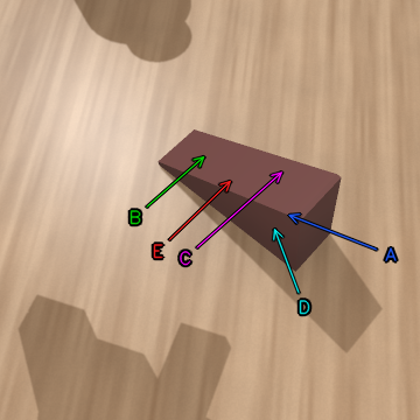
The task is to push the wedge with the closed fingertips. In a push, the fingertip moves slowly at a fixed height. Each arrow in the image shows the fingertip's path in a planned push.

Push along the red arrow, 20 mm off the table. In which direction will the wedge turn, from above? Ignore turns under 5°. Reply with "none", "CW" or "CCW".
CW
